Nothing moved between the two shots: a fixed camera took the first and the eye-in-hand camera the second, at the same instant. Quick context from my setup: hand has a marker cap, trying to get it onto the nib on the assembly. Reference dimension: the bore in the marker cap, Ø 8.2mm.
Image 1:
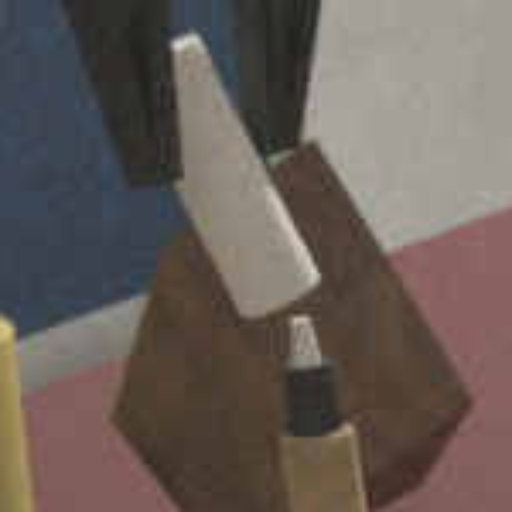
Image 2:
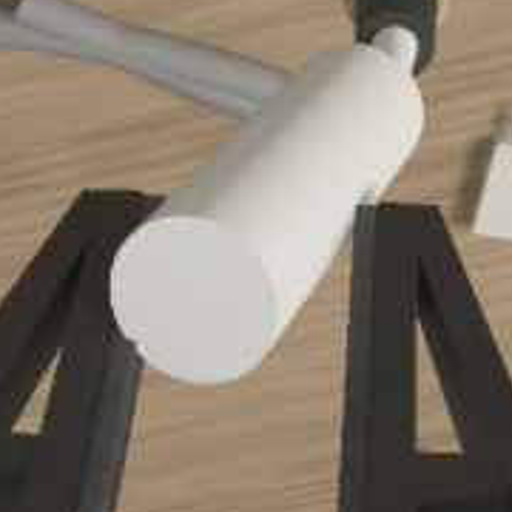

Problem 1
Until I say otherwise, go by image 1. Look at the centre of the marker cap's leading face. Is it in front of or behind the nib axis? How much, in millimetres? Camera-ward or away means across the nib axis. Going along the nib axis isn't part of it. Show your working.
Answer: Image 1: leading end at [281, 298], nib at [299, 319]
Image 2: leading end at [357, 107], nib at [393, 82]
Let g be the gap along the axis, d the offset away from image 1's camera, and s the offset to the right in image 1
s ≈ -1.9 mm
In image 1 it looks 3.1 mm out along the axis: 0.98 g + 0.19 d = 3.1
In image 2 it looks 2.1 mm out along the axis: 0.5 g - 0.66 d + 0.55 s = 2.1
Solving: g = 3.6 mm, d = -2.1 mm
Answer: 2.1 mm in front
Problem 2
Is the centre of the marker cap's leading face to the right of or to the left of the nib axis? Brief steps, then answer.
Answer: Leading end at [281, 298], nib at [299, 319]
Gap along the axis ≈ 3.5 mm
Pushed straight on, it lands at [285, 325]
Its miss has a component of 15.0 px to the left
Scale that way ≈ 7.85 px/mm
Offset = 15.0 / 7.85 = 1.9 mm
Answer: left
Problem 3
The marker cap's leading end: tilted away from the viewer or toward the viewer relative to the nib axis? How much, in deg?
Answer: 2 deg away
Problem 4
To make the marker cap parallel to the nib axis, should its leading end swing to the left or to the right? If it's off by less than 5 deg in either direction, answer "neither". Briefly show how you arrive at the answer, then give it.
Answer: Leading end at [281, 298]
20 mm back along its center line: [210, 160]
If it were straight, that would be at [258, 143]
The difference has a component of 49.1 px to the left
At about 7.97 px/mm, that's 49.1 / 7.97 = 6.2 mm
Its tail end leans asin(6.2 / 20) = 18° that way, so its leading end points to the right
Answer: left
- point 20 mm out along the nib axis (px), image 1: [276, 166]
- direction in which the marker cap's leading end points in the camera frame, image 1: [0.47, 0.86, 0.21]
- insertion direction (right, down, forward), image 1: [0.17, 0.96, 0.22]
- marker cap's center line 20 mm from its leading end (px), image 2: [273, 206]
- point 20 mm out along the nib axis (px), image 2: [388, 225]
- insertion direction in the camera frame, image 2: [0.01, -0.39, 0.92]
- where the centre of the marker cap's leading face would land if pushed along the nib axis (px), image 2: [358, 85]
